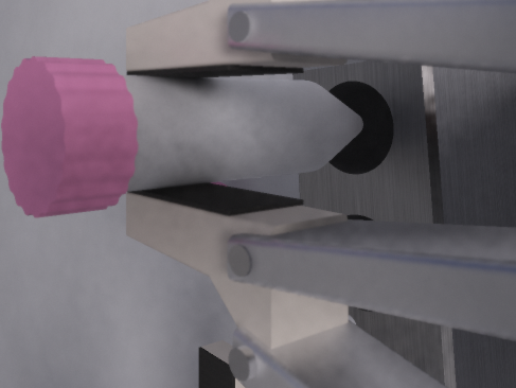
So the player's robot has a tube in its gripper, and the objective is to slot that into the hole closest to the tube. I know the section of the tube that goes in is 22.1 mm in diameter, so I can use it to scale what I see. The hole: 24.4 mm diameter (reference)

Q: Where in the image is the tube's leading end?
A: (354,124)
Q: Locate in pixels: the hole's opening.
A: (351,127)
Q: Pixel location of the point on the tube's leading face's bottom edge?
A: (354,134)
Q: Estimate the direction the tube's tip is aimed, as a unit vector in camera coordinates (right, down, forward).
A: [0.82, 0.00, 0.58]
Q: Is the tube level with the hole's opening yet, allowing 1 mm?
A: Yes
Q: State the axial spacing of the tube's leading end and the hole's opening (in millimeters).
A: 0.1 mm
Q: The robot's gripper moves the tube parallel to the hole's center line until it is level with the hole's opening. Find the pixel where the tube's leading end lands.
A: (354,124)
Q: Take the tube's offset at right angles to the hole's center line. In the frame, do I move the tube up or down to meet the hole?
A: down
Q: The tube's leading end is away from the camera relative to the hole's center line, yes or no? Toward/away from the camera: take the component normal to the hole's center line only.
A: No
